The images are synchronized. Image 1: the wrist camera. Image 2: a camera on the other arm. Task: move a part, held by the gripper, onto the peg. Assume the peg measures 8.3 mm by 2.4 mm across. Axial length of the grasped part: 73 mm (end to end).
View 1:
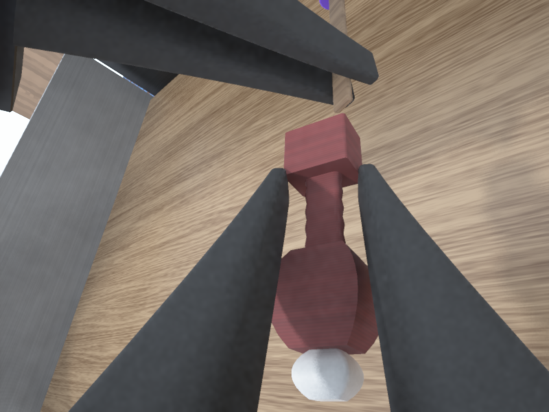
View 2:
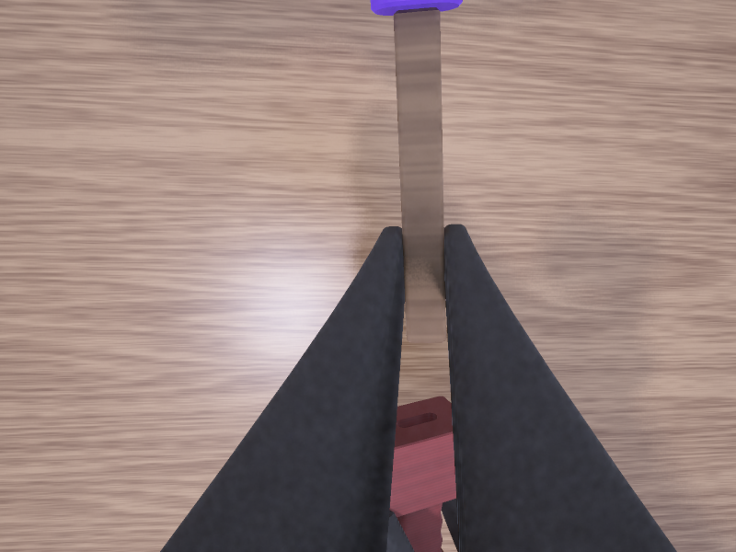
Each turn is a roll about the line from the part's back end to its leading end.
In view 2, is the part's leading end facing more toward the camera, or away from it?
toward

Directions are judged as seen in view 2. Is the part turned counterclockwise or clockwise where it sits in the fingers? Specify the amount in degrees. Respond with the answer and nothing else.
23 degrees clockwise

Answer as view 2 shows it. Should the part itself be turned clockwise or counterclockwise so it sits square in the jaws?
counterclockwise

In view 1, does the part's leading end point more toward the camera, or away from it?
away

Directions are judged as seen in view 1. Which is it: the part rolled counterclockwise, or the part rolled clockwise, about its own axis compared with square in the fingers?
counterclockwise

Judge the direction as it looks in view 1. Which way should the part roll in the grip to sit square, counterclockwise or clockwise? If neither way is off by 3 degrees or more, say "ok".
clockwise
